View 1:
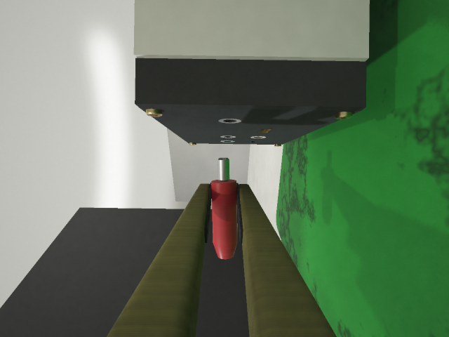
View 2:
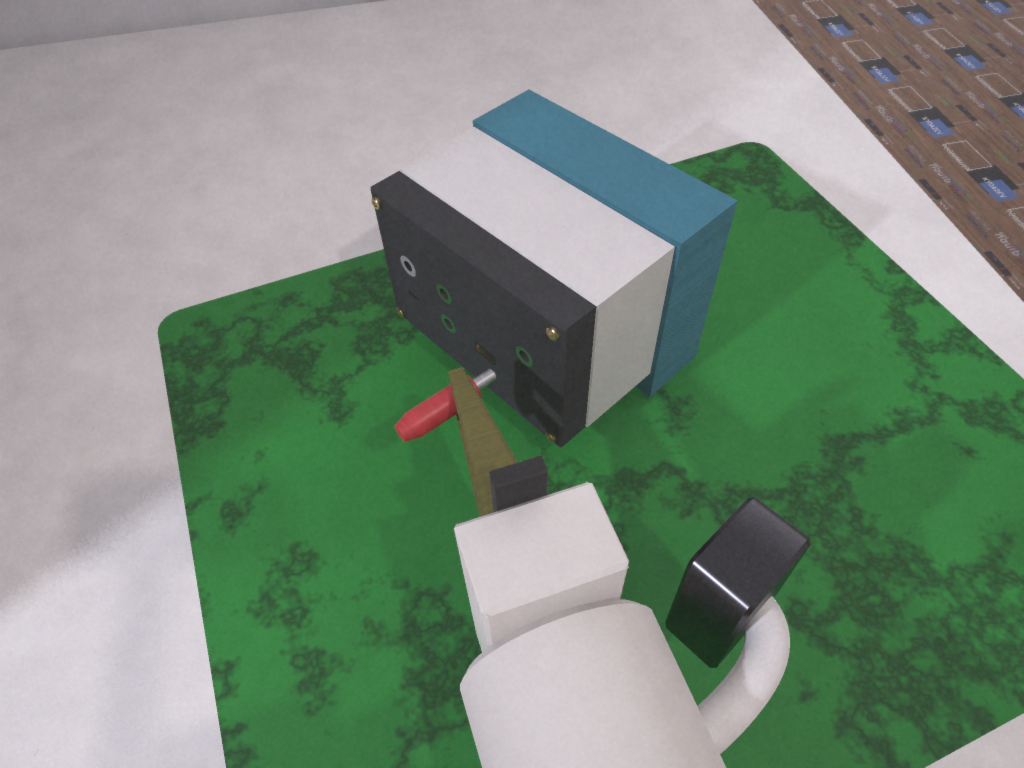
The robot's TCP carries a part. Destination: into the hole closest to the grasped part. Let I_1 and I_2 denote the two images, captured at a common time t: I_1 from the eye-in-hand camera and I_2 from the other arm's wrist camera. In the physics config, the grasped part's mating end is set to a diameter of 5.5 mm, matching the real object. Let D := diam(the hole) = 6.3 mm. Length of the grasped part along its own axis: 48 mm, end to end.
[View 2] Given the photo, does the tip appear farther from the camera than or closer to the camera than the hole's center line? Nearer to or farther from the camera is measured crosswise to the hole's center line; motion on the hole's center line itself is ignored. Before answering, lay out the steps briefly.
View 2: tip at (493, 373), hole at (524, 356)
View 1: tip at (223, 157), hole at (229, 120)
Let g be the gap along the axis, d the offset away from view 2's camera, and s the offset downward in view 2
s ≈ -2.2 mm
In view 2 it looks 14.5 mm out along the axis: 0.9 g + 0.44 d = 14.5
In view 1 it looks -2.8 mm across the axis (right is positive): 0.84 d + 0.54 s = -2.8
Solving: g = 17.0 mm, d = -1.9 mm
Answer: Closer
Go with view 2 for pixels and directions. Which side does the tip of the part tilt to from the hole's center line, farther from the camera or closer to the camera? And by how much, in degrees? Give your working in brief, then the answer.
If it were straight, the part would be seen about 67° from end-on
It's seen about 72° from end-on
Its tail end leans 72 - 67 = 5° farther from the camera, so its tip points closer to the camera
Answer: Closer, 5°
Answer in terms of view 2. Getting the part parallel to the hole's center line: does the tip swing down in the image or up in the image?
Up
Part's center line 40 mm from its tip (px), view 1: (225, 240)
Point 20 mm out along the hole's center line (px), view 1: (229, 164)
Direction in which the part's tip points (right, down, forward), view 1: [-0.02, -0.99, -0.10]
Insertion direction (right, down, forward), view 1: [0.01, -1.00, 0.00]
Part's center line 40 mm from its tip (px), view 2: (415, 423)
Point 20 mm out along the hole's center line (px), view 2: (490, 382)
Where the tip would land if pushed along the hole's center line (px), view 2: (522, 351)
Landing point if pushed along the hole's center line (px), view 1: (223, 121)
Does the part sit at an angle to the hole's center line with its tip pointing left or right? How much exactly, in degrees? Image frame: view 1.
Left, 2°
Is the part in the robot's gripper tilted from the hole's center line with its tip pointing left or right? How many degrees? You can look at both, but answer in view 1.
Left, 2°
